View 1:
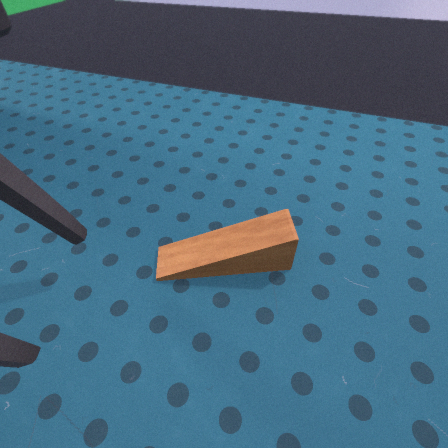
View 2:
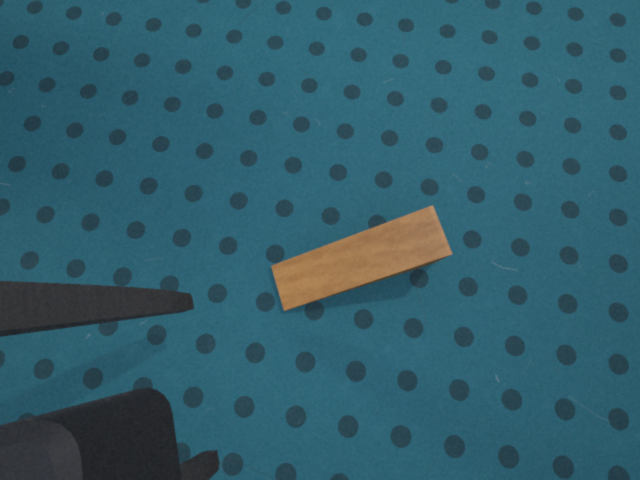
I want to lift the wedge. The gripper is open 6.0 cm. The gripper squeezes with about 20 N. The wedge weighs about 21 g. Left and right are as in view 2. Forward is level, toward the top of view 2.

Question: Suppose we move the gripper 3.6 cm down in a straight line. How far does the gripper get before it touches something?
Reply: About 2.7 cm
